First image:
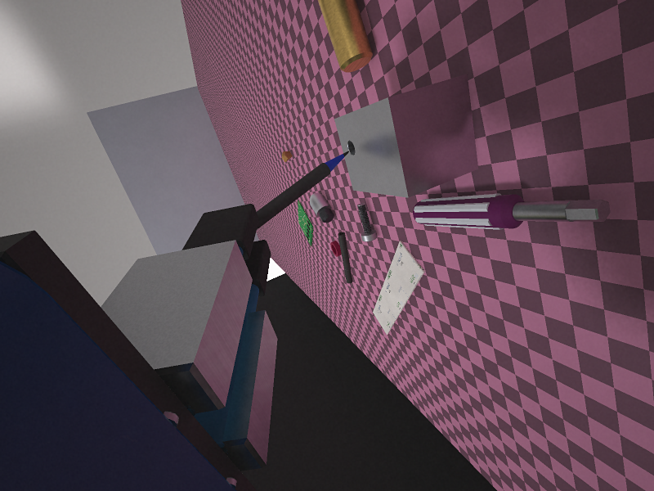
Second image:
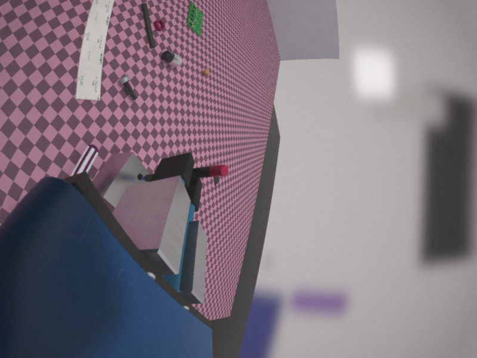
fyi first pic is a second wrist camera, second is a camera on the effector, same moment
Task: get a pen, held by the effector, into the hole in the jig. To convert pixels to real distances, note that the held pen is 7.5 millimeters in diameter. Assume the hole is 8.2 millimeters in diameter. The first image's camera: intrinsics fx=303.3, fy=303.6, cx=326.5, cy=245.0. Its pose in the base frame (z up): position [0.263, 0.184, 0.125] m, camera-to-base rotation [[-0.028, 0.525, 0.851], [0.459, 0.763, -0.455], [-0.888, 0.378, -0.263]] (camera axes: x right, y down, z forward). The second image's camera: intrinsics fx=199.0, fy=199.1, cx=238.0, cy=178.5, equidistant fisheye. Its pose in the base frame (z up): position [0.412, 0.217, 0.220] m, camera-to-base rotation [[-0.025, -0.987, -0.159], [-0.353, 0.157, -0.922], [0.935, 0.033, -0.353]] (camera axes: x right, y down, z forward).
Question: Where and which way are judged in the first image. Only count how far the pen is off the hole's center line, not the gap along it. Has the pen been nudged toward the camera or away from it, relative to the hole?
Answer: Toward it
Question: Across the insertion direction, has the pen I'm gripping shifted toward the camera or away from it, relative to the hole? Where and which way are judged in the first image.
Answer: It has shifted toward the camera.
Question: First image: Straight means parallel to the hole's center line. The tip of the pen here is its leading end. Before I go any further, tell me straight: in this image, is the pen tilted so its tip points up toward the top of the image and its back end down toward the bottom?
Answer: Yes
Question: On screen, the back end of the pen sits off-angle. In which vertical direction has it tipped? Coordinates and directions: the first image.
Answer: Down
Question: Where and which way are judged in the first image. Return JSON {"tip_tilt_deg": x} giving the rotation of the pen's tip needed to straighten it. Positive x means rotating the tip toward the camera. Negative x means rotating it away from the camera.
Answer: {"tip_tilt_deg": 6}
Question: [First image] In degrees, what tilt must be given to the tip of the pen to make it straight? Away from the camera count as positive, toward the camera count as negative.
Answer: -6°
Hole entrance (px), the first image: (351, 148)
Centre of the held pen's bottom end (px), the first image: (348, 151)
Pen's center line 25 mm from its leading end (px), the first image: (316, 176)
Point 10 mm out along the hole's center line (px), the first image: (336, 153)
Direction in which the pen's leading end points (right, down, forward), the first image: [0.74, -0.62, 0.27]
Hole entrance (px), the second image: (140, 176)
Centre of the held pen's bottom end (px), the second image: (140, 178)
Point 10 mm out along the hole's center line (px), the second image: (146, 177)
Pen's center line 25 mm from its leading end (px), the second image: (150, 177)
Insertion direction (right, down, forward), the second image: [-0.94, -0.03, 0.35]
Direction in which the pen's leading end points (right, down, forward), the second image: [-0.80, 0.05, 0.59]
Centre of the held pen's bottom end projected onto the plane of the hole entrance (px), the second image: (138, 178)
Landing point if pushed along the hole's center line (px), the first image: (354, 149)
